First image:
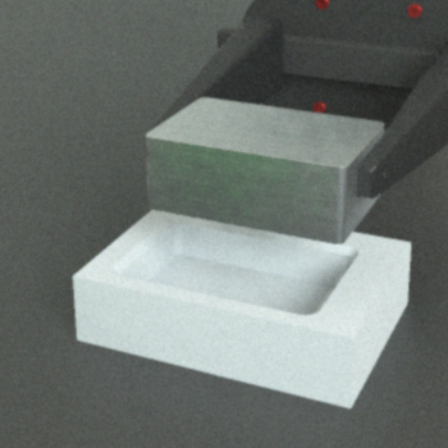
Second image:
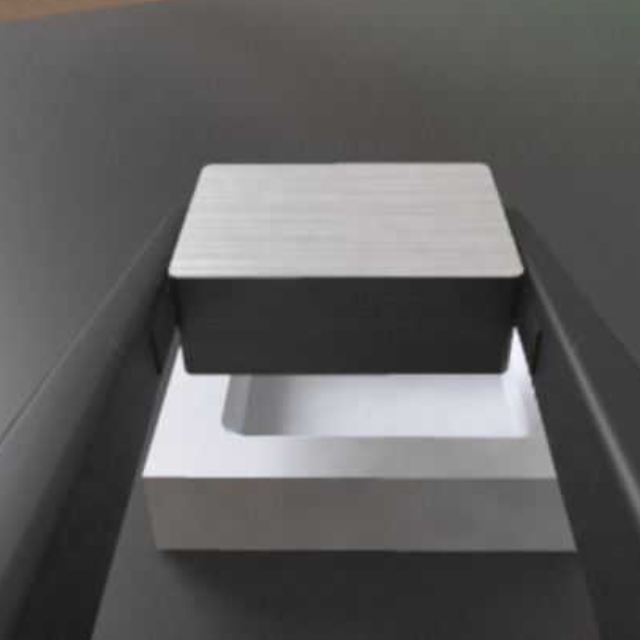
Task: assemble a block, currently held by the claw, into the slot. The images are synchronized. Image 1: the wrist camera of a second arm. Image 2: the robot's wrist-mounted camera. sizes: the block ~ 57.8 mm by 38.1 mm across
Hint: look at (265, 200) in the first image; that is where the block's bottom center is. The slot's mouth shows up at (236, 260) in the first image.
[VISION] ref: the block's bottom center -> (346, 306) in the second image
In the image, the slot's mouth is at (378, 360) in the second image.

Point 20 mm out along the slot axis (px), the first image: (236, 197)
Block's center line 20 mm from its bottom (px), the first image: (266, 135)
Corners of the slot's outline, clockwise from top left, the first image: (115, 270), (176, 216), (354, 250), (310, 312)
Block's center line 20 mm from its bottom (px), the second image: (345, 221)
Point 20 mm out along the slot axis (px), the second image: (380, 285)
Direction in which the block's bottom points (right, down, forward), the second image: [0.00, 0.85, 0.53]
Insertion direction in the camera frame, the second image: [0.00, 0.86, 0.51]
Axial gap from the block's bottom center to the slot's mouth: 18.2 mm
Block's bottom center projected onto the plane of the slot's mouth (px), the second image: (346, 375)
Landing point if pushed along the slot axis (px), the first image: (265, 257)
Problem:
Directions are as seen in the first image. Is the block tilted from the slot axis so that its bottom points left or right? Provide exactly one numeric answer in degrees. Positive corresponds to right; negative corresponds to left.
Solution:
-1
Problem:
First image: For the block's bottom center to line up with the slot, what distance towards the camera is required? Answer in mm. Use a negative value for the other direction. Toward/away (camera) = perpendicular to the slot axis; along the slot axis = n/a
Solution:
1.8
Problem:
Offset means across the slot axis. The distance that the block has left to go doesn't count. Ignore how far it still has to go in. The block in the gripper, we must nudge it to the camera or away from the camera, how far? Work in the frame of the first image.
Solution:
To the camera, 1.8 mm.
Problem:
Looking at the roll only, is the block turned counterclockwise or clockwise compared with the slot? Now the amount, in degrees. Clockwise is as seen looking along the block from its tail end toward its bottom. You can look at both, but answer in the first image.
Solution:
0 degrees
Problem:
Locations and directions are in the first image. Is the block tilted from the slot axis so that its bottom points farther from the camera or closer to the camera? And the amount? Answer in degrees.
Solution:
Closer, 1 degree
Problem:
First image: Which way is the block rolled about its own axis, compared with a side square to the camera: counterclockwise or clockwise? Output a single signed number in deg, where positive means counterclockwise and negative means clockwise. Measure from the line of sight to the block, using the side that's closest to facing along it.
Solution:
-21
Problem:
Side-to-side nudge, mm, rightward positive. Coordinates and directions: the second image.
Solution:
6.8 mm
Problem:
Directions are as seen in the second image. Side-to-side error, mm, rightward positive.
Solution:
-6.8 mm
